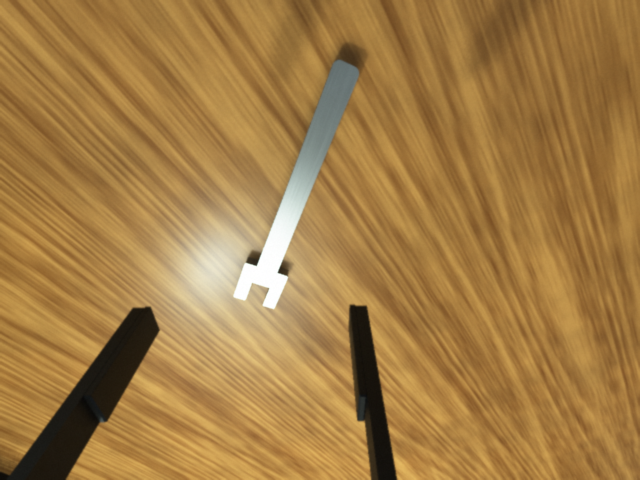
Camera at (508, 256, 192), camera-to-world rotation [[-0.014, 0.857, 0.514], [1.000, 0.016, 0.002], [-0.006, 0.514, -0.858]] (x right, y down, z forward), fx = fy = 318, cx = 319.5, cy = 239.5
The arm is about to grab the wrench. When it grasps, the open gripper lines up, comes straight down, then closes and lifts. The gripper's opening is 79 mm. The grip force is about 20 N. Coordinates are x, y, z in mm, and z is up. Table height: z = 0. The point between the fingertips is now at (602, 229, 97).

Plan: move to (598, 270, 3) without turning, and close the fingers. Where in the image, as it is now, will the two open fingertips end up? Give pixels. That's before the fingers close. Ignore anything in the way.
(280, 211) and (401, 209)

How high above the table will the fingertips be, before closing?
3 mm

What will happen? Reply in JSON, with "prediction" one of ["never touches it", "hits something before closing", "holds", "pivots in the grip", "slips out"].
{"prediction": "hits something before closing"}

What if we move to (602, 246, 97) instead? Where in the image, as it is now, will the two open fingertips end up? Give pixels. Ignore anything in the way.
(196, 318) and (389, 317)

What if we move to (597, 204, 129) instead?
(27, 379) and (277, 378)

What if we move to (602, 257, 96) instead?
(225, 317) and (418, 316)

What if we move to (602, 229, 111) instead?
(138, 345) and (351, 344)
